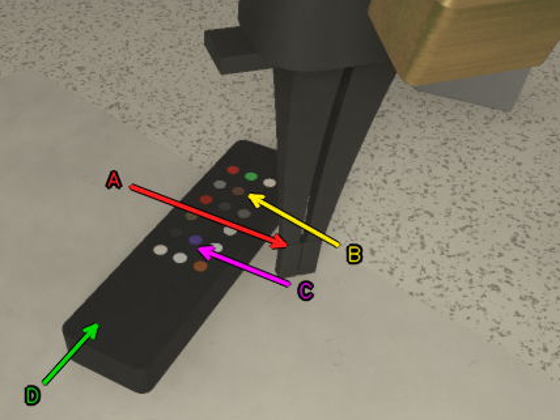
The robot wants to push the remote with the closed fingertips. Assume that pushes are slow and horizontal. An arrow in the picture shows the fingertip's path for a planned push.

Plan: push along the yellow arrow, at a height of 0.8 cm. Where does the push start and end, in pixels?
From (337, 244) to (251, 196)

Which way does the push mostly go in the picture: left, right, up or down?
left

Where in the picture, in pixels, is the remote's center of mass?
(199, 249)

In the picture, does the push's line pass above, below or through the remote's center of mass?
Above it

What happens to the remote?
It slides, and turns counterclockwise by about 20° (seen from above).
